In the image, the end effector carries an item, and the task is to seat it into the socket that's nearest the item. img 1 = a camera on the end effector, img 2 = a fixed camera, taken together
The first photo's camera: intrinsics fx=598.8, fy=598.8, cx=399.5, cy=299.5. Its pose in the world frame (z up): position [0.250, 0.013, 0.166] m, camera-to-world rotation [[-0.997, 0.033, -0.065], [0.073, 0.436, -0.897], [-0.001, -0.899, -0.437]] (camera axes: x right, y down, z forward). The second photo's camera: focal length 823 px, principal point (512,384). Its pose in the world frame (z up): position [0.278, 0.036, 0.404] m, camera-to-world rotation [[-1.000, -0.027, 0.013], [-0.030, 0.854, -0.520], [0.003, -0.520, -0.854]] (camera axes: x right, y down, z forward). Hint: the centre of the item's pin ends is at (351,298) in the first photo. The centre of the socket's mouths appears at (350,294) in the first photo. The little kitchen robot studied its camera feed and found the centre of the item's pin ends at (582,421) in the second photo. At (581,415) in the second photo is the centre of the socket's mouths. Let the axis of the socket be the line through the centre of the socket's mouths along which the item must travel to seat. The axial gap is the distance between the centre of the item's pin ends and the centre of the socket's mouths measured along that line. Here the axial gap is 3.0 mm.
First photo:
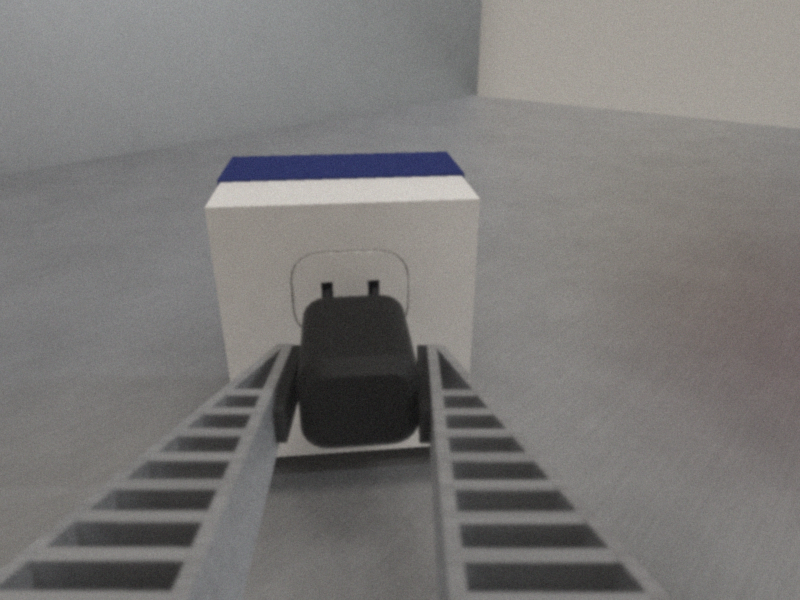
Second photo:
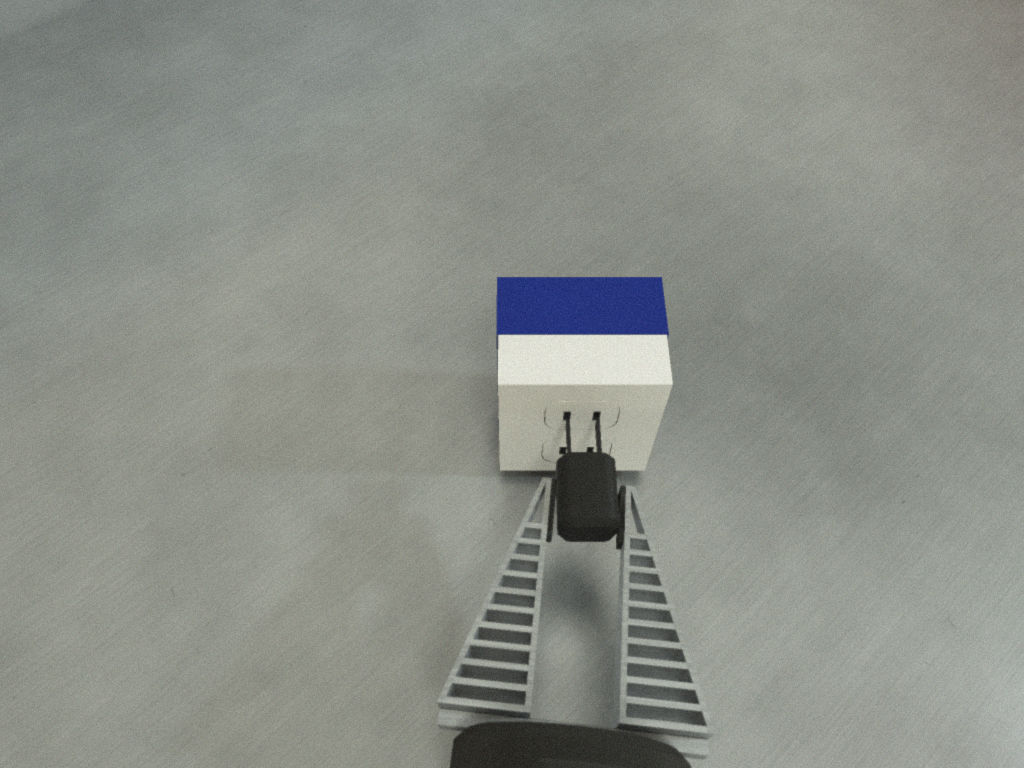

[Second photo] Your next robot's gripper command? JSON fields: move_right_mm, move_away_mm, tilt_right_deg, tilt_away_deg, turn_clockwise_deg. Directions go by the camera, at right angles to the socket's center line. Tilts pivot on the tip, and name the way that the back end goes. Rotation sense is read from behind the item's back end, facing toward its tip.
{"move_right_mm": -0.2, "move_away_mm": 0.1, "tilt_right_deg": 0, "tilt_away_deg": 0, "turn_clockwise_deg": 0}
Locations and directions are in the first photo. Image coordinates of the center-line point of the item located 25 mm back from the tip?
(355,344)
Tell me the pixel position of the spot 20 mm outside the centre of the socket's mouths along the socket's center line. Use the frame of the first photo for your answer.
(353,329)
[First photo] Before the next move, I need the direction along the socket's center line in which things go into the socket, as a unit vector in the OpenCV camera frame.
[-0.11, -0.43, 0.89]
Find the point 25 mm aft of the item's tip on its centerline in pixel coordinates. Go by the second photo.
(585,475)
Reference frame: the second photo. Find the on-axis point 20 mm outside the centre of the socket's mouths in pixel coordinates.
(583,457)
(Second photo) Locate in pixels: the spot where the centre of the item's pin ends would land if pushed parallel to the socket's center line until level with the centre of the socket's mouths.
(582,415)
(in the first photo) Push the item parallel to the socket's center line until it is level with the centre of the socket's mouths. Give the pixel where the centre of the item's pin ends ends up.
(351,293)
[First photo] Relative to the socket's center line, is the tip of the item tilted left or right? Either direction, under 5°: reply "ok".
ok
